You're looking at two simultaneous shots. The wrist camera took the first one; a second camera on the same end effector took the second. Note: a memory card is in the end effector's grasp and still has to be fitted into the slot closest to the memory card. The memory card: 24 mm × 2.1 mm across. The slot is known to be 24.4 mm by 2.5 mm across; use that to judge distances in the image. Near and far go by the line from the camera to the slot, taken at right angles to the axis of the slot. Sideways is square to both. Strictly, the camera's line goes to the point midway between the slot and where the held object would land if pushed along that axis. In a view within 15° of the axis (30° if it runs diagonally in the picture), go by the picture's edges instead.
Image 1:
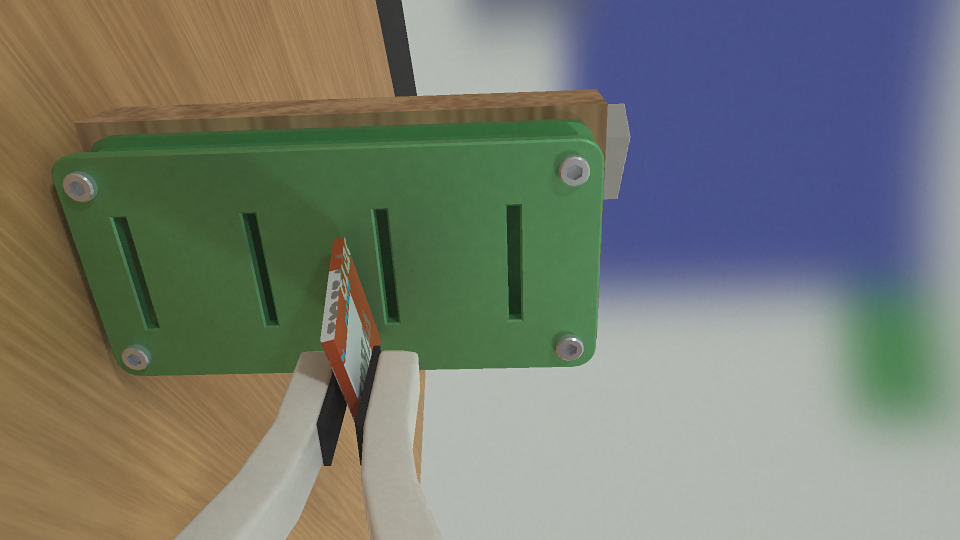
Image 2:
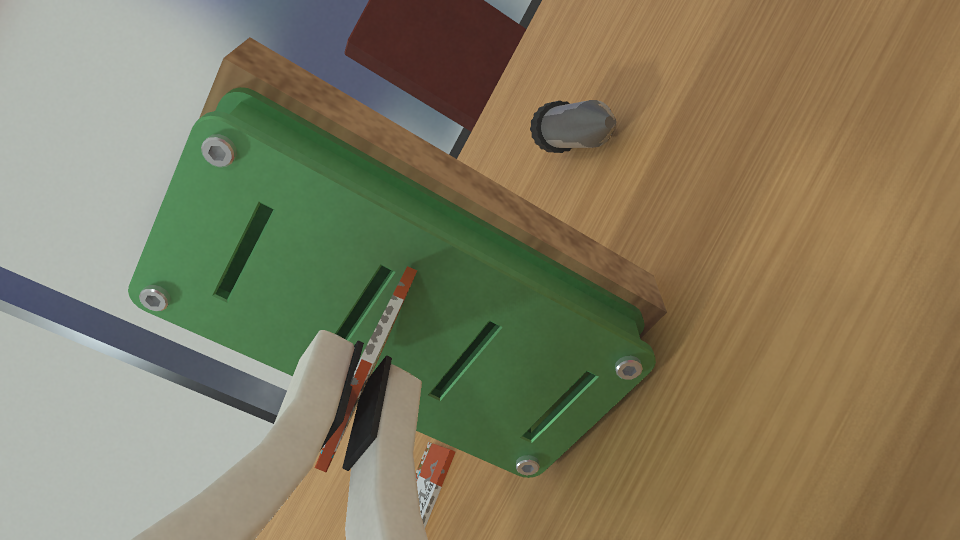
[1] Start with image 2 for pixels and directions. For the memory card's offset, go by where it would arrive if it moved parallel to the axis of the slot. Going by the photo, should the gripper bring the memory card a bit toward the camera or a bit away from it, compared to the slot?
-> A bit away from the camera, 1.9 mm.

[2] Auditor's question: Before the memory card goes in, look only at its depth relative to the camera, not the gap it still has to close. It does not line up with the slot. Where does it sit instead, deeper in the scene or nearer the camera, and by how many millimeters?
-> Nearer the camera, 1.9 mm

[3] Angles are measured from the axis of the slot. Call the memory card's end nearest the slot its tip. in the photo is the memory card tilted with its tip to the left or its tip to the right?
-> right

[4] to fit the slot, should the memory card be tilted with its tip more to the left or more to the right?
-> left

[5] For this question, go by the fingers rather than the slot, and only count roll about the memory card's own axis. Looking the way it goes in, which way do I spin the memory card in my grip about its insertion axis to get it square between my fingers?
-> Clockwise

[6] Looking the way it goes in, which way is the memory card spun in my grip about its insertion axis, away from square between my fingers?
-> Counterclockwise

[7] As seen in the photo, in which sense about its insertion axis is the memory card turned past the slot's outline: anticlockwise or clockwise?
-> anticlockwise

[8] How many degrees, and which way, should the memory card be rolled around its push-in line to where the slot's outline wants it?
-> 9° clockwise.

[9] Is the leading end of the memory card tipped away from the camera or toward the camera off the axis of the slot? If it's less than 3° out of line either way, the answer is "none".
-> Away
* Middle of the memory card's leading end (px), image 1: [358, 290]
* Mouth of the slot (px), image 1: [386, 269]
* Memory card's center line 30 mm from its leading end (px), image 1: [353, 392]
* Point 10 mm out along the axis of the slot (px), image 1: [377, 293]
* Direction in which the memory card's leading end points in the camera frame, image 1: [-0.14, -0.50, 0.86]
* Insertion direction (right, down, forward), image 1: [0.02, -0.44, 0.90]
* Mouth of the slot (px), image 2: [359, 311]
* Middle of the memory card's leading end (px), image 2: [391, 316]
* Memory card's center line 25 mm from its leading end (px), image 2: [355, 391]
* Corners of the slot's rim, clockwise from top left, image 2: [381, 266], [392, 272], [338, 352], [327, 347]
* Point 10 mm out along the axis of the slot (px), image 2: [349, 343]
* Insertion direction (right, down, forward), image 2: [0.02, -0.55, 0.83]
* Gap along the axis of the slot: 1.6 mm
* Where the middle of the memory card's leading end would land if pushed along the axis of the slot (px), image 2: [392, 311]
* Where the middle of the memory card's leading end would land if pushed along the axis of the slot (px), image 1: [359, 286]

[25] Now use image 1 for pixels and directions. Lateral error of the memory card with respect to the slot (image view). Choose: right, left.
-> Left

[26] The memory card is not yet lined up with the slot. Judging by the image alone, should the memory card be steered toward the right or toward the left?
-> Toward the right

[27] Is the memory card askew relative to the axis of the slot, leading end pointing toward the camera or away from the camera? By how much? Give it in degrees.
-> 0°
